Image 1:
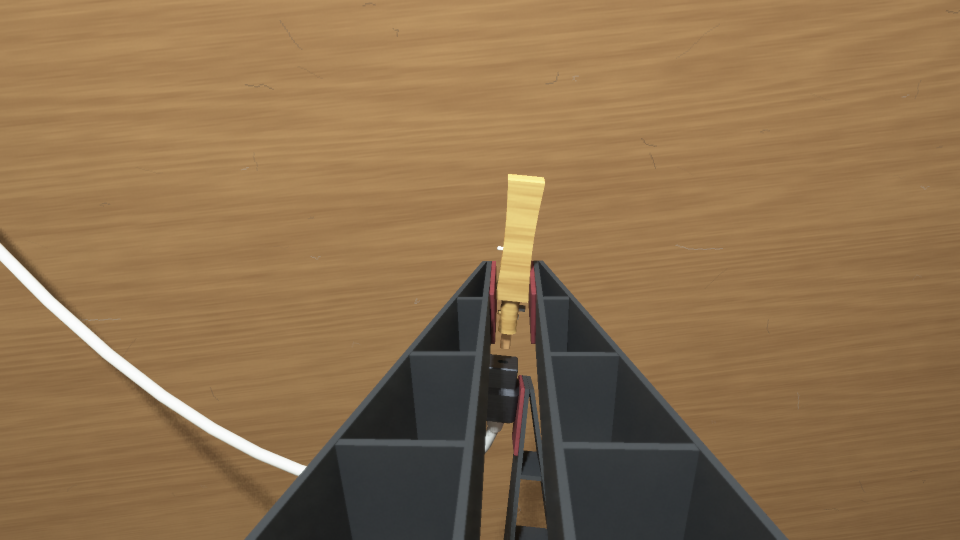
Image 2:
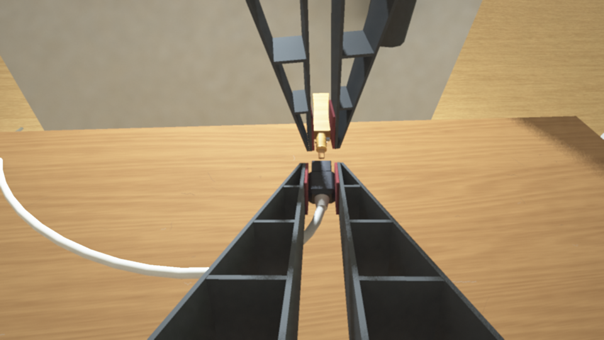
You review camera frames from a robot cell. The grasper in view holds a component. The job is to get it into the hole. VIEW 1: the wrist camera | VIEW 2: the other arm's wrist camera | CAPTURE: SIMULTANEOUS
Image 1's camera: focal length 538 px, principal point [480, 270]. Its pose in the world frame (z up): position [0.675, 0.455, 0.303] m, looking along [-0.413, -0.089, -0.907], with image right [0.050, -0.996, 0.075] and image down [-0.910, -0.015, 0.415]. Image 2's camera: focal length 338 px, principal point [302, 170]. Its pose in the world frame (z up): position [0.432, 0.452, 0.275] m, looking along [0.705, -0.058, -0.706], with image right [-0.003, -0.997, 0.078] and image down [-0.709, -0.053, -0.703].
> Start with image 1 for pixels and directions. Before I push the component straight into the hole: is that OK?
Yes. It's lined up and straight, so guide it straight in.
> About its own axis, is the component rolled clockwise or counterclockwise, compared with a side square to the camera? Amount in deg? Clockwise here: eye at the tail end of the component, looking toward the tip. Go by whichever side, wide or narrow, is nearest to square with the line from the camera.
Can't tell exactly from this view: somewhere between 32° clockwise and 8° counterclockwise. A closer look or another angle would help.
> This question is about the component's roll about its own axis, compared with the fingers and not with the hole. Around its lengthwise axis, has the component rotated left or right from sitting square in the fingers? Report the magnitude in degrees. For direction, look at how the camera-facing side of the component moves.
Unclear from this view: probably between 33° left and 8° right. I'd look again from closer, or from another side.
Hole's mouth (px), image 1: [502, 361]
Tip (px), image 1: [504, 347]
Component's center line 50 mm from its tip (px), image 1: [522, 212]
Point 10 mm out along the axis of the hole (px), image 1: [505, 337]
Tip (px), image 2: [321, 158]
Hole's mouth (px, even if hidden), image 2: [321, 165]
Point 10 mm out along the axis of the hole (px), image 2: [321, 153]
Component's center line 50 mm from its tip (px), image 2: [321, 106]
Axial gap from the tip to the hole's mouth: 5.9 mm
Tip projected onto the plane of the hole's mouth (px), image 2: [321, 165]
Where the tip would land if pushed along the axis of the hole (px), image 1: [503, 361]
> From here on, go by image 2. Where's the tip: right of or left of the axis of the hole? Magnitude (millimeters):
Right, 0.1 mm
